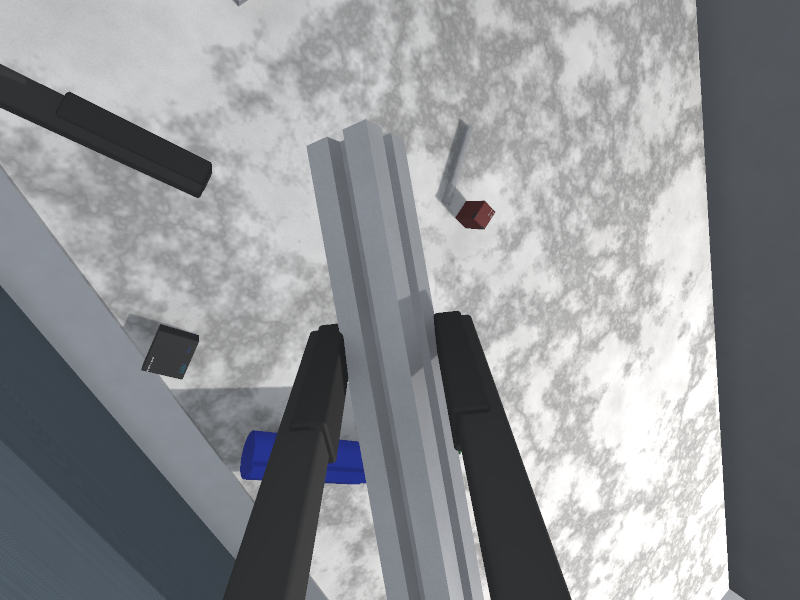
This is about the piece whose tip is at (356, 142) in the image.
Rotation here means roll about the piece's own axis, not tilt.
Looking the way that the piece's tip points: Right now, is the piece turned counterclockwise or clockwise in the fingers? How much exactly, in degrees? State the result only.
28° counterclockwise
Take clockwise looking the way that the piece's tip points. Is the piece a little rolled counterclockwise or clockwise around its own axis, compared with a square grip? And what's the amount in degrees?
28° counterclockwise
